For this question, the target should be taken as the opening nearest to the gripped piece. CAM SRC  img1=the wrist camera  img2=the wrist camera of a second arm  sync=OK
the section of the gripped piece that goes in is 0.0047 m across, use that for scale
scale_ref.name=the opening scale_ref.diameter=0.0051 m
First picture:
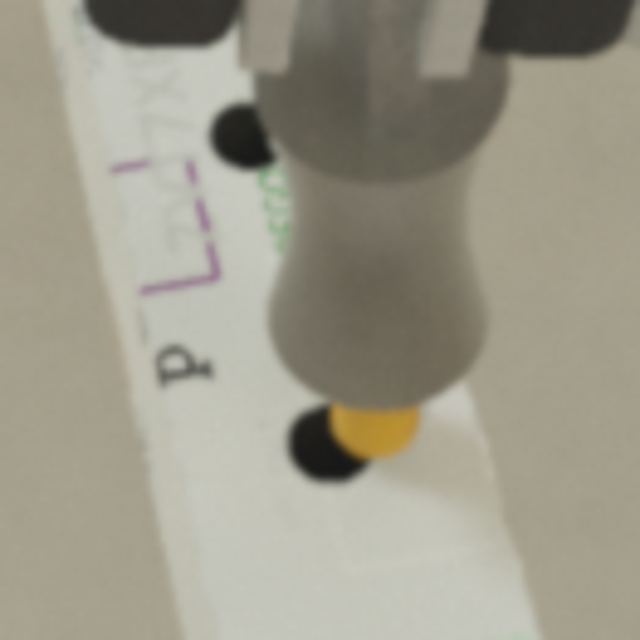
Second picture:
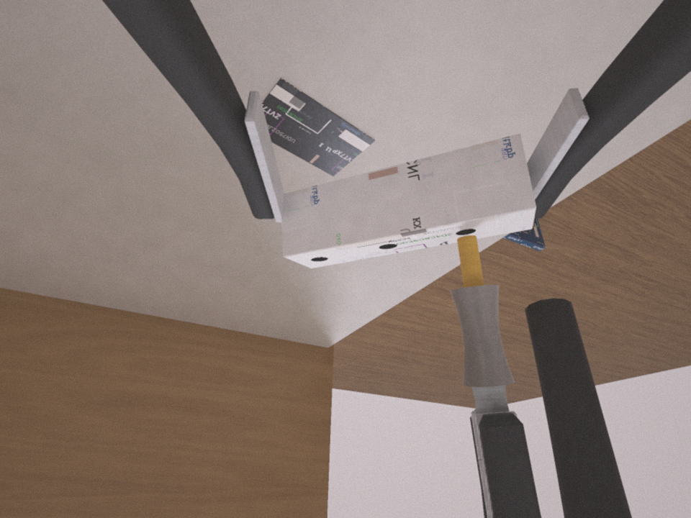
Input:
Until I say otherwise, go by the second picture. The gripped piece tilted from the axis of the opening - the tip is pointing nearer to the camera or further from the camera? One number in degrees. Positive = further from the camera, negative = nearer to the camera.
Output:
-4
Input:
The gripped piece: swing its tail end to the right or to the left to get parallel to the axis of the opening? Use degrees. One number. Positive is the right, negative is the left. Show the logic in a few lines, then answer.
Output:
Tip at [466, 237]
30 mm back along its center line: [485, 361]
If it were straight, that would be at [487, 361]
The difference has a component of 2.3 px to the left
At about 4.53 px/mm, that's 2.3 / 4.53 = 0.5 mm
Its tail end leans asin(0.5 / 30) = 1° that way, so its tip points to the right
=> 1
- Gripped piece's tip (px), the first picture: [376, 421]
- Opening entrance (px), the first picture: [329, 444]
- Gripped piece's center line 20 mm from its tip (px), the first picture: [378, 241]
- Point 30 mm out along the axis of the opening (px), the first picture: [369, 166]
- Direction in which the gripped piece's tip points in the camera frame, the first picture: [0.12, 0.48, 0.87]
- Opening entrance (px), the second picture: [465, 232]
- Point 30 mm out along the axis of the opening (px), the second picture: [486, 352]
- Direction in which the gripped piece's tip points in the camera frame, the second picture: [-0.09, -0.98, 0.18]
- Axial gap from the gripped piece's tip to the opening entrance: 2.1 mm
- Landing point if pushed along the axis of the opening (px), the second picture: [465, 229]
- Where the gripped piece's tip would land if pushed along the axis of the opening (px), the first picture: [373, 438]
